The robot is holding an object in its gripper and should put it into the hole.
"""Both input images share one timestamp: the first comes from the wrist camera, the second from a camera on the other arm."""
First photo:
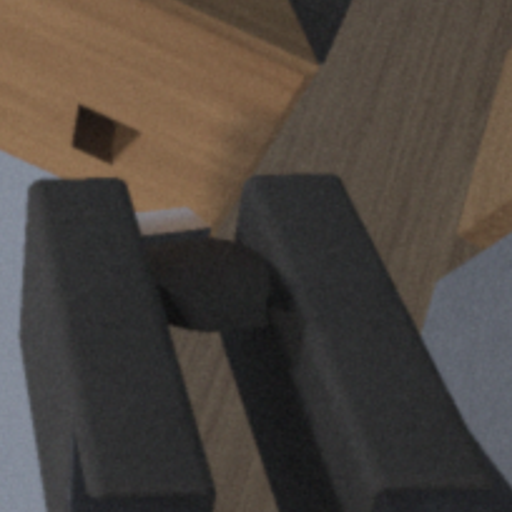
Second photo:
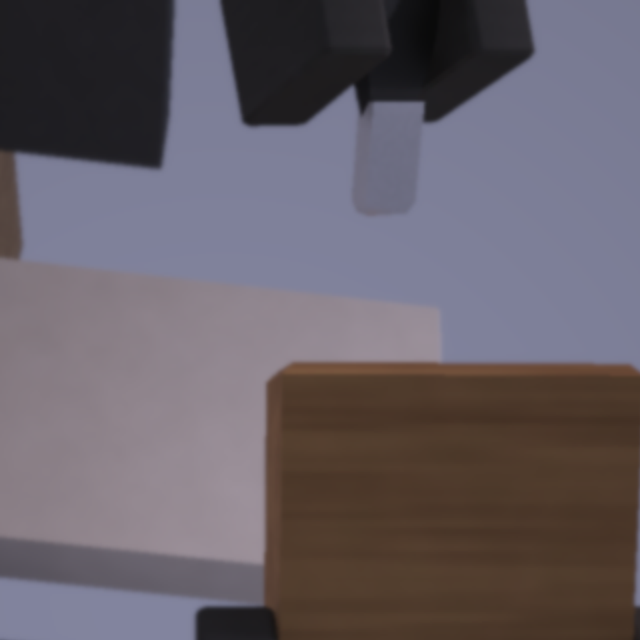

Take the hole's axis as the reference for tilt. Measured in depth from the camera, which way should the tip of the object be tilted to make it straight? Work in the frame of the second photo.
Toward the camera
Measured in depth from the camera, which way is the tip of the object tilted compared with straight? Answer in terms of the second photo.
Away from the camera
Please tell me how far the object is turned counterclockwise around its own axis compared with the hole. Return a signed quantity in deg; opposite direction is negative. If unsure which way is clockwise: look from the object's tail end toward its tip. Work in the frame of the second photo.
31.7
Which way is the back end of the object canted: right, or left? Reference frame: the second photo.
It's canted right.
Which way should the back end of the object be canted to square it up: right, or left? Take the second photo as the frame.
It should be canted left.
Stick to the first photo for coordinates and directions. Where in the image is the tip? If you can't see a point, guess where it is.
(149, 229)
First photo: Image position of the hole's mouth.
(102, 138)
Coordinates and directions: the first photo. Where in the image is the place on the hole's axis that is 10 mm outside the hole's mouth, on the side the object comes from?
(105, 173)
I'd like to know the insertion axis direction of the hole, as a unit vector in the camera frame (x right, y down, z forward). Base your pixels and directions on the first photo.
[0.11, -0.40, 0.91]
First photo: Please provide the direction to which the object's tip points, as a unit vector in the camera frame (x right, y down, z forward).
[0.00, -0.13, 0.99]
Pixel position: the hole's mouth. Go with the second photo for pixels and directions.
(416, 370)
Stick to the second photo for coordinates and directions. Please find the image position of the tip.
(378, 212)
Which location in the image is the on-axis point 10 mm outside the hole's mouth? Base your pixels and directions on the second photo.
(418, 287)
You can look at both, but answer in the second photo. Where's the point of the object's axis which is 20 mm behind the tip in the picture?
(392, 32)
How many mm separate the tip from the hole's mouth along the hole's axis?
18.9 mm
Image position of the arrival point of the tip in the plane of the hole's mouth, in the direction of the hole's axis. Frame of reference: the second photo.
(374, 370)
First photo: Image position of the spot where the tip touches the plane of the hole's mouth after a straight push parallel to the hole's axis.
(140, 157)
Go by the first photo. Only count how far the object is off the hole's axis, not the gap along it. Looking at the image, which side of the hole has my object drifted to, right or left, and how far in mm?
Right, 4.1 mm
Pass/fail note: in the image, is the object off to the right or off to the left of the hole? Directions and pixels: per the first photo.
Off to the right
